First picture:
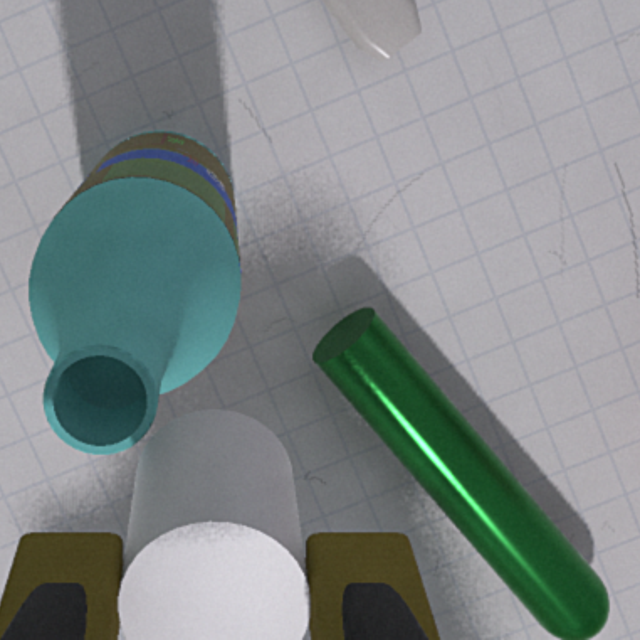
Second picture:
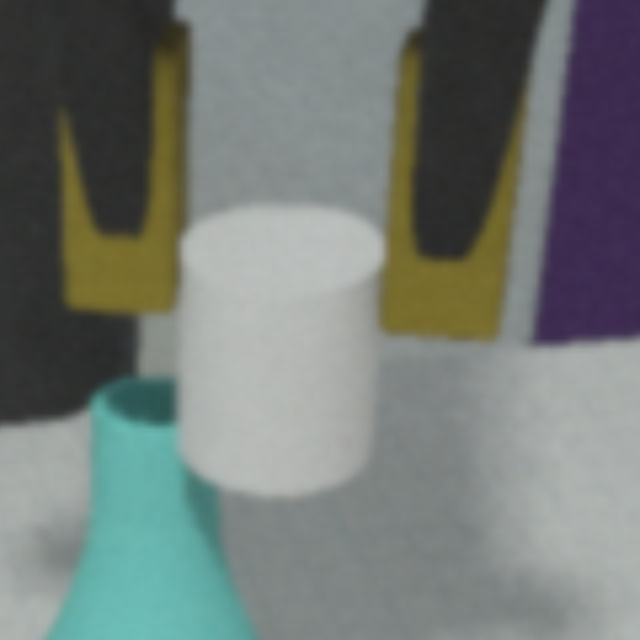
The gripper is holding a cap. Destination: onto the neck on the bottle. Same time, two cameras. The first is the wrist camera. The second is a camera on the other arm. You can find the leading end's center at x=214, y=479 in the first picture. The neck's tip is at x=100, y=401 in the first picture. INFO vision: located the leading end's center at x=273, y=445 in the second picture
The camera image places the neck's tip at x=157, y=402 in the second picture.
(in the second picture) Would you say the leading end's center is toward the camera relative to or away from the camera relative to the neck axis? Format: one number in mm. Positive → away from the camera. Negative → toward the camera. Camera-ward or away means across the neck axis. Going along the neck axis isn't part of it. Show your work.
The second picture: leading end at x=273, y=445, neck at x=157, y=402
The first picture: leading end at x=214, y=479, neck at x=100, y=401
Let g be the gap along the axis, d the offset away from the second picture's camera, and s the offset to the right in the second picture
s ≈ 11.8 mm
In the second picture it looks -4.1 mm out along the axis: 0.9 g + 0.43 d - 0.01 s = -4.1
In the first picture it looks 4.8 mm out along the axis: 0.4 g - 0.82 d - 0.42 s = 4.8
Solving: g = 1.0 mm, d = -11.4 mm
Final answer: -11.4

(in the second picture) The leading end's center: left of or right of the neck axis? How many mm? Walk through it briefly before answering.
Leading end at x=273, y=445, neck at x=157, y=402
Gap along the axis ≈ 1.0 mm
Pushed straight on, it lands at x=273, y=454
Its miss has a component of 117.8 px right
Scale that way ≈ 9.97 px/mm
Offset = 117.8 / 9.97 = 11.8 mm
Final answer: right, 11.8 mm

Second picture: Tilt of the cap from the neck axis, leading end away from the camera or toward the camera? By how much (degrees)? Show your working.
Leading end at x=273, y=445
20 mm back along its center line: x=281, y=264
If it were straight, that would be at x=284, y=255
The difference has a component of 7.8 px toward the camera
At about 3.95 px/mm, that's 7.8 / 3.95 = 2.0 mm
Its tail end leans asin(2.0 / 20) = 6° that way, so its leading end points away from the camera
Final answer: away, 6°
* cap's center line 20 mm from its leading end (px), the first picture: x=214, y=594
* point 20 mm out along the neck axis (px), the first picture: x=75, y=481
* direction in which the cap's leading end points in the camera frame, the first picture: [0.00, -0.23, 0.97]
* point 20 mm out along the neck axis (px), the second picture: x=161, y=222
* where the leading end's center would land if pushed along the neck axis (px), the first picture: x=214, y=475

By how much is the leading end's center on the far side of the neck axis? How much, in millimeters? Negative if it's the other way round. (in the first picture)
7.2

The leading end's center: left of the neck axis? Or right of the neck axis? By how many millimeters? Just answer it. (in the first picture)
right, 14.7 mm
